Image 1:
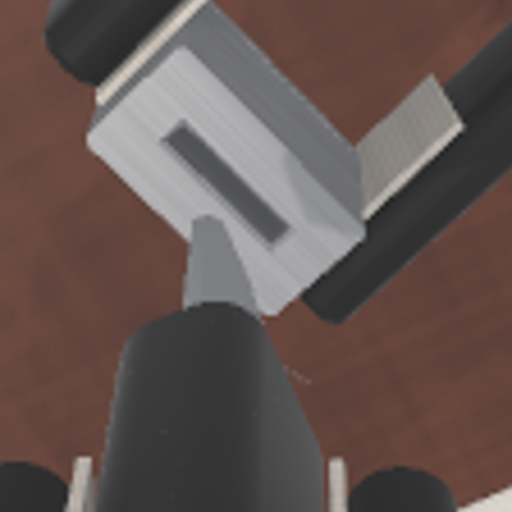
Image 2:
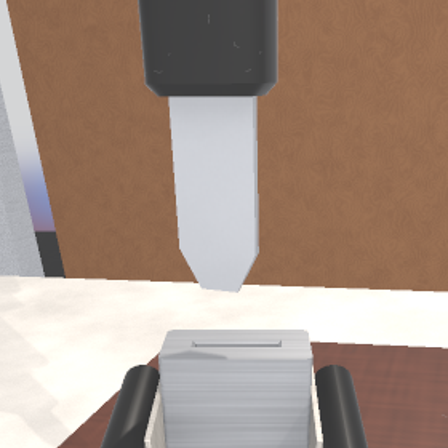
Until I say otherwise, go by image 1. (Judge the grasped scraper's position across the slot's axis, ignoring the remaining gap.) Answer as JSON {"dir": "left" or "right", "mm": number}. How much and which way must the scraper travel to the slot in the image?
{"dir": "left", "mm": 1}
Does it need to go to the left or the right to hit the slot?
left
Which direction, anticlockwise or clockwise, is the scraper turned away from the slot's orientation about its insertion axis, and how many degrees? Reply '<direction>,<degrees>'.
clockwise,21
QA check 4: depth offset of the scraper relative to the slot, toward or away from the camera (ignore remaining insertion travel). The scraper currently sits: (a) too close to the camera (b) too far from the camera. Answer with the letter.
b
